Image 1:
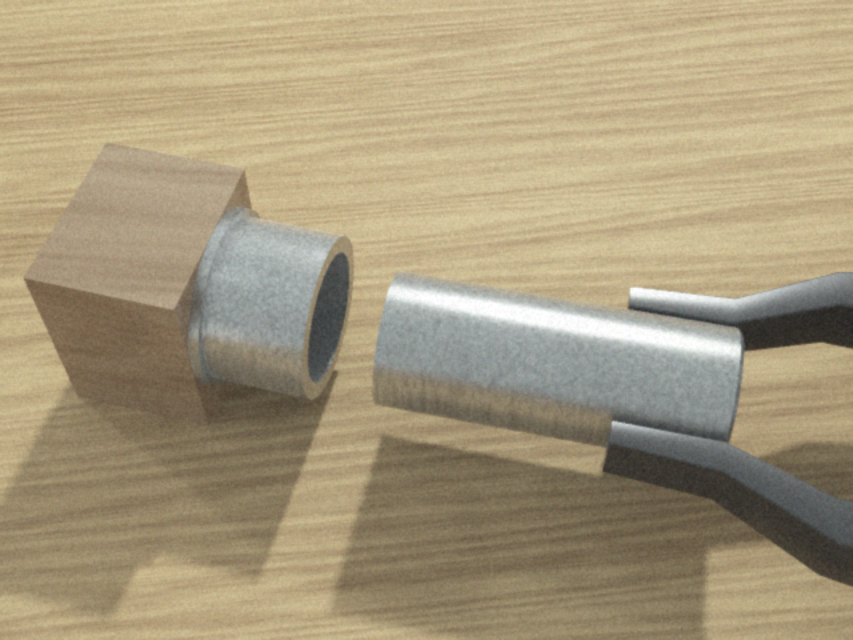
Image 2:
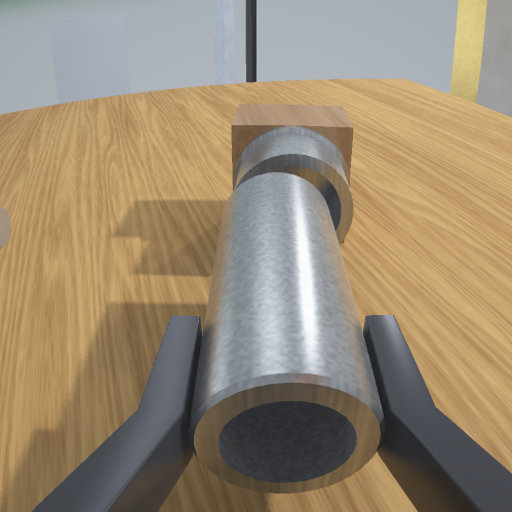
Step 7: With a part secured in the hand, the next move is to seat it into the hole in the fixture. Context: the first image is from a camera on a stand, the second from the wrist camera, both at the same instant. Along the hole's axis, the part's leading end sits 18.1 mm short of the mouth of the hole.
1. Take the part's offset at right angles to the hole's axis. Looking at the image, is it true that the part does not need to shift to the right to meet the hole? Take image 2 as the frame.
No
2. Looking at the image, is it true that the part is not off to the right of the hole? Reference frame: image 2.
Yes
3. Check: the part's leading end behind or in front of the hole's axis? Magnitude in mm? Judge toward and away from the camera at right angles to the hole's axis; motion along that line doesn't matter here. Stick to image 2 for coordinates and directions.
In front, 4.7 mm
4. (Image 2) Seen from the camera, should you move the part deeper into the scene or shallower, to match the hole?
Deeper
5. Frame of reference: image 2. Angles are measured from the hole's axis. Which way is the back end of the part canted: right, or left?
It's canted right.
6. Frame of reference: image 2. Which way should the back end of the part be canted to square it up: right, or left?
It should be canted left.
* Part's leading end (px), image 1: (389, 338)
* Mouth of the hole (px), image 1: (329, 317)
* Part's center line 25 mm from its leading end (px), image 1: (485, 355)
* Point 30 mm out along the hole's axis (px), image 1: (439, 340)
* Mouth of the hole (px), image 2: (292, 212)
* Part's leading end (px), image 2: (276, 223)
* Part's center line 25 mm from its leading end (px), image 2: (278, 264)
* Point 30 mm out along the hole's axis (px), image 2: (294, 254)
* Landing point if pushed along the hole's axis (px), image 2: (276, 200)
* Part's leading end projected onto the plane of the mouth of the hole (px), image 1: (321, 323)
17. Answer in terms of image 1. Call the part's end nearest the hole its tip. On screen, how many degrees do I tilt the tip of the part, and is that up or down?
2°, up
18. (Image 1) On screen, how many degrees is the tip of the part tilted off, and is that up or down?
2°, down
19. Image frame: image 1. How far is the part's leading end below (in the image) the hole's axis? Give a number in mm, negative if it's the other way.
+2.0
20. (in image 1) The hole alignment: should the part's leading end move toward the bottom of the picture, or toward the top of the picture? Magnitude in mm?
Up, 2.0 mm
